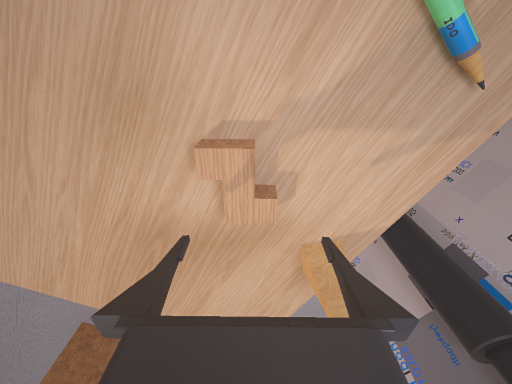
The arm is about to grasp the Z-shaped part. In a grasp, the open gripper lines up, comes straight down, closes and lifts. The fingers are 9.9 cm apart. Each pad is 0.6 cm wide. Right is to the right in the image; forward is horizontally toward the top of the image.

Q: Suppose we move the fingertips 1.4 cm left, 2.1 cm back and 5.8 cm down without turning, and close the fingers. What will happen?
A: The fingers miss it, and close on air.

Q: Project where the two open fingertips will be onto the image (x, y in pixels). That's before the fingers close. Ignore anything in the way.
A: (195, 215) and (290, 216)

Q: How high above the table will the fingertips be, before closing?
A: 0.5 cm

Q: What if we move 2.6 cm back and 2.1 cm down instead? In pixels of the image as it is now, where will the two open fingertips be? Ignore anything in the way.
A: (200, 243) and (310, 244)

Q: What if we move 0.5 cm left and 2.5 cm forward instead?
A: (177, 210) and (320, 212)

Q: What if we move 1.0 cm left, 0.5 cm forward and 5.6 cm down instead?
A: (194, 194) and (296, 195)

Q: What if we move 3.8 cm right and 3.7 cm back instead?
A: (242, 271) and (360, 272)
